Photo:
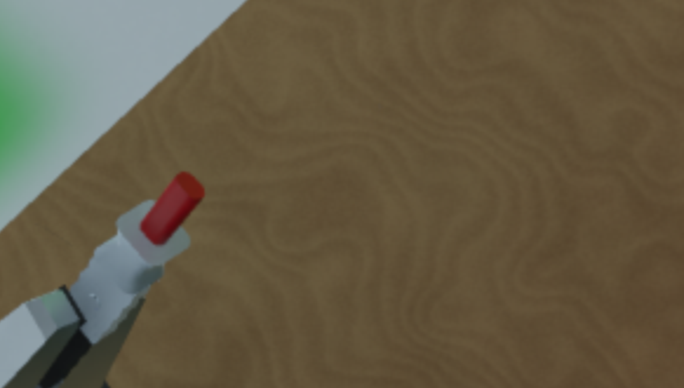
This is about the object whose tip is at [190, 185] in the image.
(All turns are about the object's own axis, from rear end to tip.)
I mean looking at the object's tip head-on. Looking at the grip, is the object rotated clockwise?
no

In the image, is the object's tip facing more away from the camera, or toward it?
toward
